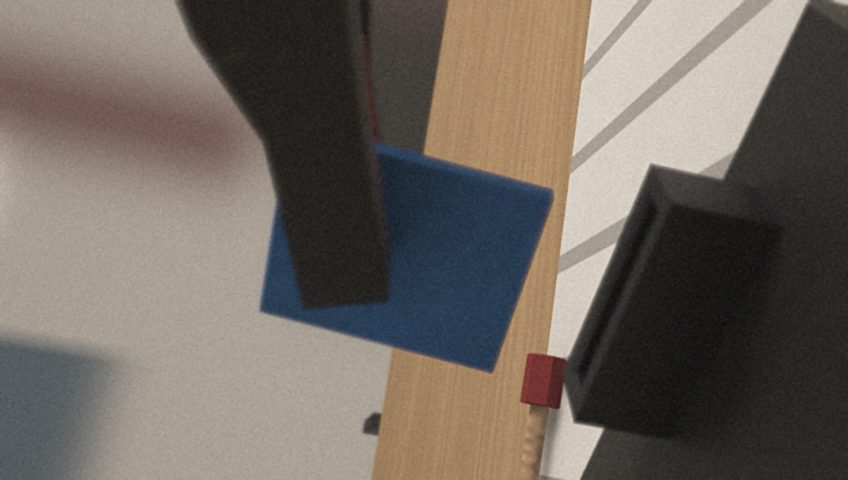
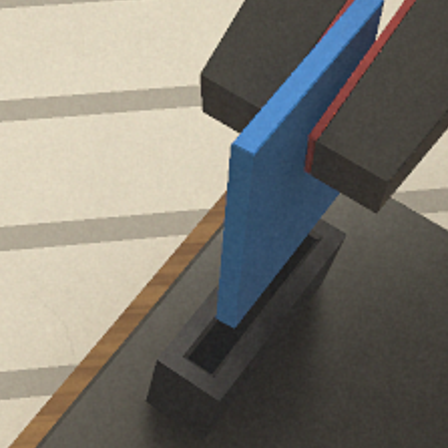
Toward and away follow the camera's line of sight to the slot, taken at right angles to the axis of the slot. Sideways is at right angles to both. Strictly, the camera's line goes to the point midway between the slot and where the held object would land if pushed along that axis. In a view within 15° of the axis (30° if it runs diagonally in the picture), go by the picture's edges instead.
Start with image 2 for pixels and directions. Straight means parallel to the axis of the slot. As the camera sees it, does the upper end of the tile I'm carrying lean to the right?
No
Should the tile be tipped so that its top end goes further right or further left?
right
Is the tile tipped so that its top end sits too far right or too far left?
left
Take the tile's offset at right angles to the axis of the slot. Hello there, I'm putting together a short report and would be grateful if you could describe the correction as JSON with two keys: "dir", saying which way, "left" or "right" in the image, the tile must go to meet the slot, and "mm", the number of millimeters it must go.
{"dir": "left", "mm": 1.2}
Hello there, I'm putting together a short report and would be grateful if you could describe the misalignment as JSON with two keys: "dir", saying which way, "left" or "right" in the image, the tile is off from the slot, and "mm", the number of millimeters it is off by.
{"dir": "right", "mm": 1.2}
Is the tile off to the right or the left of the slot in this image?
The right
